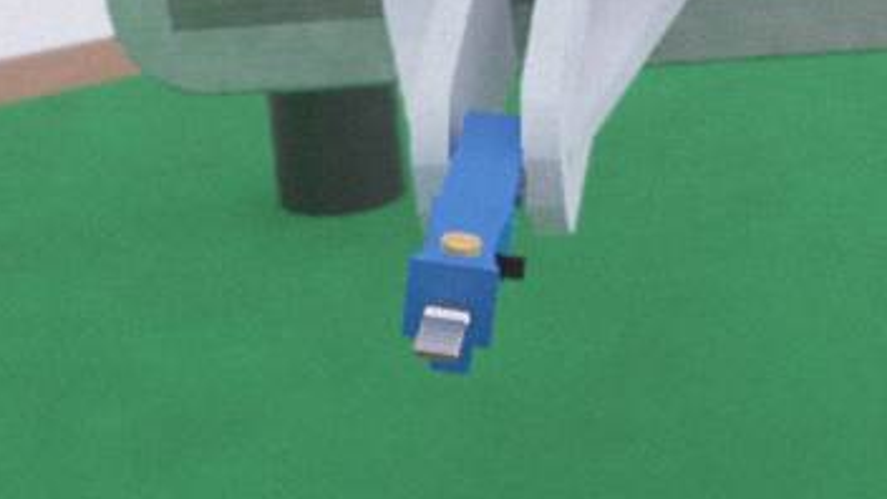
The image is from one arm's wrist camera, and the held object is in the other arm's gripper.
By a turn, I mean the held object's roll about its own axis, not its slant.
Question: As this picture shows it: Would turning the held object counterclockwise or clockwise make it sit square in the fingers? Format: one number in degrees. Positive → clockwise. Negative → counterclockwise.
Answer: -12
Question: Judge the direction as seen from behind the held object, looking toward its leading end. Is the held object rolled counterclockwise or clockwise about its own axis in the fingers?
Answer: Counterclockwise
